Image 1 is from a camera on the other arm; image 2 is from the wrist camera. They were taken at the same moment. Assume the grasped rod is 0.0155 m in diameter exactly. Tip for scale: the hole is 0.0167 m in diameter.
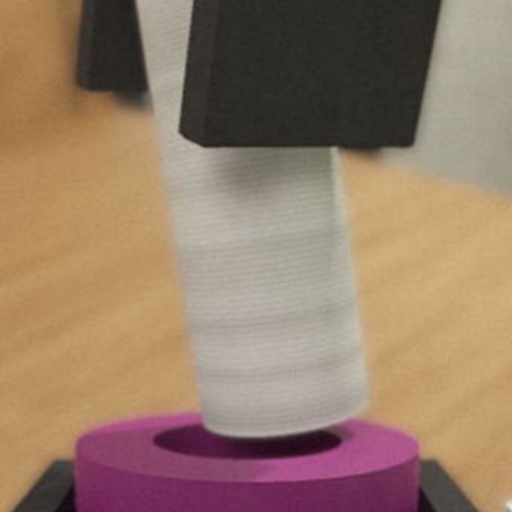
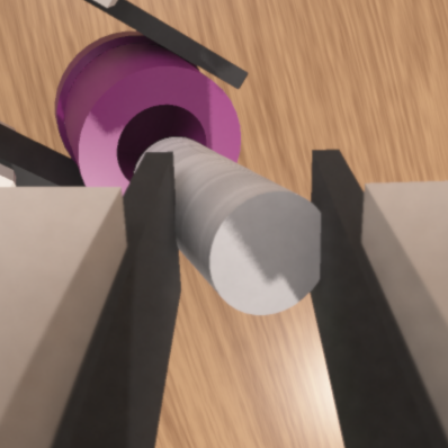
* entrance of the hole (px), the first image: (247, 438)
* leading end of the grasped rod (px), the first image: (285, 409)
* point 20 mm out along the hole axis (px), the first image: (248, 208)
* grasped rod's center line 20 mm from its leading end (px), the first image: (254, 193)
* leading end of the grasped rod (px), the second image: (175, 179)
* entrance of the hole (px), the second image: (162, 149)
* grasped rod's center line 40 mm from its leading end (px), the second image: (267, 251)
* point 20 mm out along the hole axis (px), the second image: (197, 195)
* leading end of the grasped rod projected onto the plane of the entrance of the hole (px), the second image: (172, 175)
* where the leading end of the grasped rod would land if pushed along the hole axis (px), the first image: (285, 429)
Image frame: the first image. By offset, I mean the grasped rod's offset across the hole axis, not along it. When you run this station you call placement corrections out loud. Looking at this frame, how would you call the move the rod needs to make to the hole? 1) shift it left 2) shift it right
1
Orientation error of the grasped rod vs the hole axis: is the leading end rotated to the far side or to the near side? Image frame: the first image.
far side
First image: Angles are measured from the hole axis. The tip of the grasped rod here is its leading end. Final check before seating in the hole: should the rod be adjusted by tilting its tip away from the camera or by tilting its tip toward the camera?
It should be adjusted by tilting its tip 6° toward the camera.
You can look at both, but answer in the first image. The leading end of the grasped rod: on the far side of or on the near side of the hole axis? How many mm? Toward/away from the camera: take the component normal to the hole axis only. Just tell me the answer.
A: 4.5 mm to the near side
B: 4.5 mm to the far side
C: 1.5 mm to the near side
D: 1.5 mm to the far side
B
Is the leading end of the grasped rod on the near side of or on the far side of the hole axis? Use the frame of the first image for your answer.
far side
